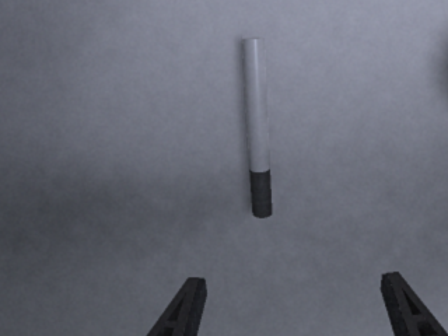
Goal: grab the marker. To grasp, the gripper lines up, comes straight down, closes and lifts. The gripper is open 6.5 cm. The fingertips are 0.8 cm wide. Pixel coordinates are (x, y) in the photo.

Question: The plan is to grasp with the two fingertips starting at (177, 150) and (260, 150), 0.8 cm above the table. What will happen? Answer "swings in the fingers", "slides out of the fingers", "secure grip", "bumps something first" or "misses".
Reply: bumps something first
